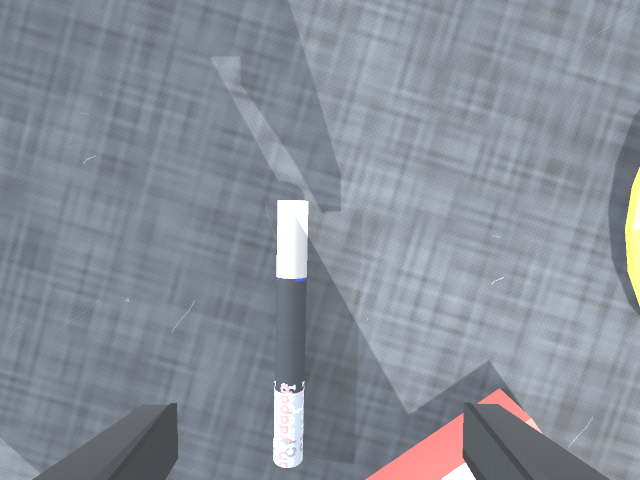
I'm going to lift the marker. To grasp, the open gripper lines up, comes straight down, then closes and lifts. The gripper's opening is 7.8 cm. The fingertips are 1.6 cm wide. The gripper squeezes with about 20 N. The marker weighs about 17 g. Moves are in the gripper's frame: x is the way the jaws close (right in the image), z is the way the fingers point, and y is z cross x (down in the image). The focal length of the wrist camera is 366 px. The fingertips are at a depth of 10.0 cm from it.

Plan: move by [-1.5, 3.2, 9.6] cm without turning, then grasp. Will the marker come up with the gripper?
Yes.
